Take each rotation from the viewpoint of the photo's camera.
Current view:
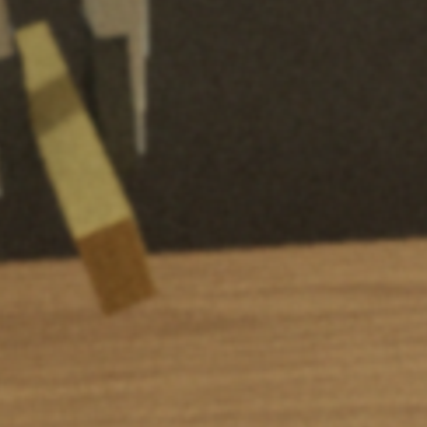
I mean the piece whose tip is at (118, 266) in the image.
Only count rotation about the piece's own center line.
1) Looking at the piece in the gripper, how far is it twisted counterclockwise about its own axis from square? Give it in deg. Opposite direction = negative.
12
